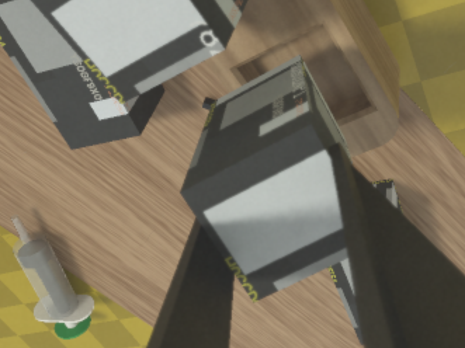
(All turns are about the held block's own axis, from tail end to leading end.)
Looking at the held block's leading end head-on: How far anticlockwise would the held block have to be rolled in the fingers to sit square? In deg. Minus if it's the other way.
0
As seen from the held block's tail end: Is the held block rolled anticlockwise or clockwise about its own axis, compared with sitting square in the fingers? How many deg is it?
0 deg
